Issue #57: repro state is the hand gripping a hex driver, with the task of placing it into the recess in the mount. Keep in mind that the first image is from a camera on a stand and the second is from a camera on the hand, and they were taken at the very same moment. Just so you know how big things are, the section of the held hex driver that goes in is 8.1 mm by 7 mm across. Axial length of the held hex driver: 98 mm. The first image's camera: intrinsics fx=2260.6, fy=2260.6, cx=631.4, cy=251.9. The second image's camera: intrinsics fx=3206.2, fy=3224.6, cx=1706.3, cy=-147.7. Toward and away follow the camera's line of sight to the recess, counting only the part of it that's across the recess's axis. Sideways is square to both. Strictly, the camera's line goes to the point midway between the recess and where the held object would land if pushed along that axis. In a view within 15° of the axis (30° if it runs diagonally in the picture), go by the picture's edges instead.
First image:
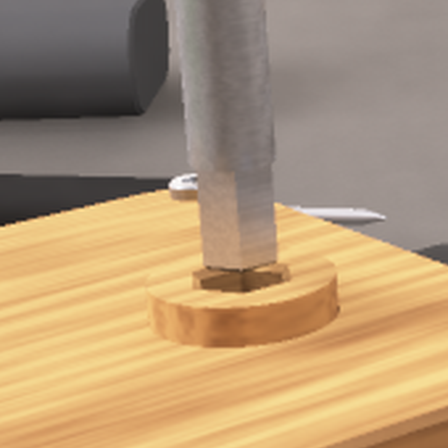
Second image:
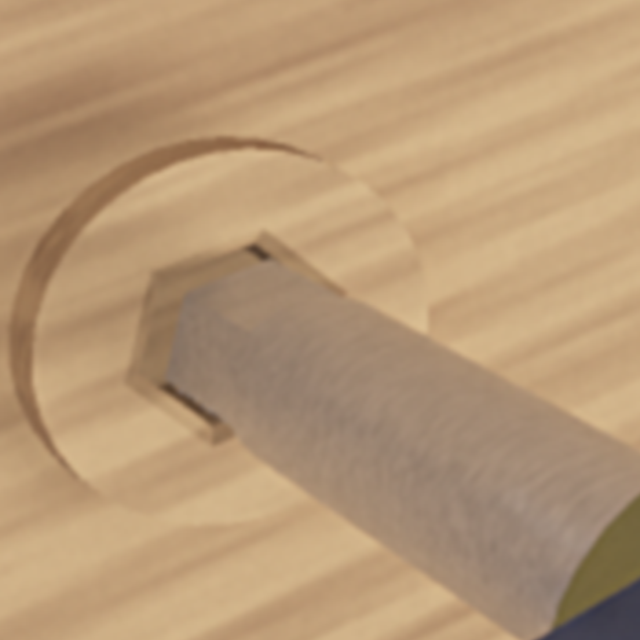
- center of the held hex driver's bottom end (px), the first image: x=240, y=261
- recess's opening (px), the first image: x=241, y=276
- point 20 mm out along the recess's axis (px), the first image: x=225, y=72
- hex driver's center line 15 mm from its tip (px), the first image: x=228, y=108
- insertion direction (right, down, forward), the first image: [0.02, 0.95, 0.31]
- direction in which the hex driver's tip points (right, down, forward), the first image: [0.02, 0.95, 0.31]
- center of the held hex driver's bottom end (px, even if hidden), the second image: x=248, y=340
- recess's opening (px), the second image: x=238, y=337
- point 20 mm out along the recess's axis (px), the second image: x=385, y=427
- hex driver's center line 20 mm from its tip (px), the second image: x=397, y=432
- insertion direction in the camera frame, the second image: [-0.66, -0.08, 0.75]
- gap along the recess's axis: 1.5 mm
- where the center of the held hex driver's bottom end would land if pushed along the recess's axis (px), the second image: x=237, y=334
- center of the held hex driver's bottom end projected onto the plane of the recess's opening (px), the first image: x=241, y=276
